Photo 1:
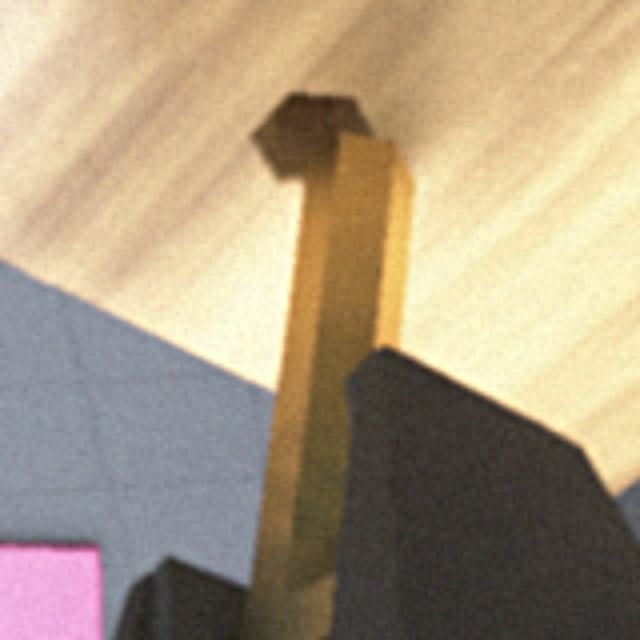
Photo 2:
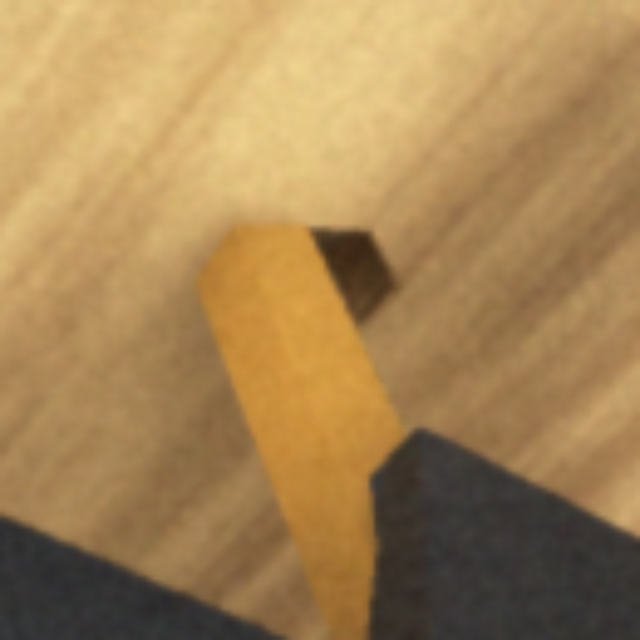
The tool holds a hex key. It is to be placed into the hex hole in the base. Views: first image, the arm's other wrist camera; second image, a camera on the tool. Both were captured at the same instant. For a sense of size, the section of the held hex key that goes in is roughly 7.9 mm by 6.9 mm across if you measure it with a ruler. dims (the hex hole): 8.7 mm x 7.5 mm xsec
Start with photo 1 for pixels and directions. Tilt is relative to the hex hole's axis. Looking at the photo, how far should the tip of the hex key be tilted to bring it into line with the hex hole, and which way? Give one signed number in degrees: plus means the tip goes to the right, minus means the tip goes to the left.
-8°

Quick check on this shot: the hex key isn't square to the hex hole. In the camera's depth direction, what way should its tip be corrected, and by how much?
Away from the camera, 6°

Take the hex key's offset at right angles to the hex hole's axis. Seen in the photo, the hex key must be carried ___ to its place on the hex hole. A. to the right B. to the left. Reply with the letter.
B

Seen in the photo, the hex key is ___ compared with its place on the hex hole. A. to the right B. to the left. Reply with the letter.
A

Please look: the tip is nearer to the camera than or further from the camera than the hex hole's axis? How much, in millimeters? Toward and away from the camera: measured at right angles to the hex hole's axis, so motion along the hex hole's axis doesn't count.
further, 1.9 mm

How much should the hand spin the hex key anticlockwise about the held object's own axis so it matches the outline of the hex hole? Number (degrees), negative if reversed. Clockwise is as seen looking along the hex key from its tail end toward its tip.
0

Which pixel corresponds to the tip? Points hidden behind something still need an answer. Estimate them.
(362, 166)

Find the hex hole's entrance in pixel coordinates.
(315, 140)

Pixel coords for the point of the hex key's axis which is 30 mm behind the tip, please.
(320, 527)

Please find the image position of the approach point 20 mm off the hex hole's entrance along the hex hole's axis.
(326, 348)

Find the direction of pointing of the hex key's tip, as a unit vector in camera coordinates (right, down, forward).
[0.10, -0.88, 0.47]

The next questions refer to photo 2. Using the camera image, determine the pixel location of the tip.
(262, 275)

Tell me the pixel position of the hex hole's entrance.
(321, 287)

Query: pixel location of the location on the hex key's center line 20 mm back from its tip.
(350, 481)

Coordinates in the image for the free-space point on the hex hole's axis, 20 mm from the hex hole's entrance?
(361, 534)

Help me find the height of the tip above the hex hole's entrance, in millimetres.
0.8 mm

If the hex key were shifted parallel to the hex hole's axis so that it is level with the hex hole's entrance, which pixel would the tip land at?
(261, 266)

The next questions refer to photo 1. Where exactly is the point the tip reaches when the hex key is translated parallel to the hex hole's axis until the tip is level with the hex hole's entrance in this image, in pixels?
(361, 159)

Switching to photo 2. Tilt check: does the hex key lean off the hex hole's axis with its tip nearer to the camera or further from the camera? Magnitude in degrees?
further, 6°

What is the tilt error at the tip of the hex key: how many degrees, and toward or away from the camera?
6° away from the camera
